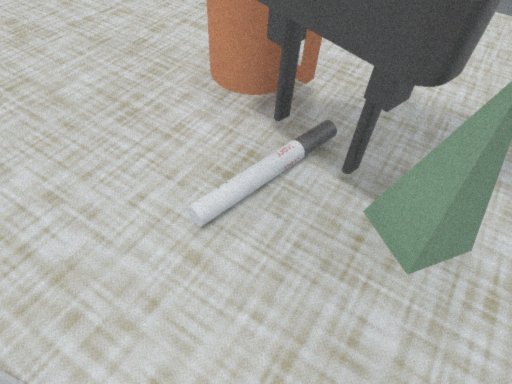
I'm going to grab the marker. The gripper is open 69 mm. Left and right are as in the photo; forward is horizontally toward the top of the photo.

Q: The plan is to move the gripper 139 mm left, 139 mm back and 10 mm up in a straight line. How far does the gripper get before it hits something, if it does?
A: All the way
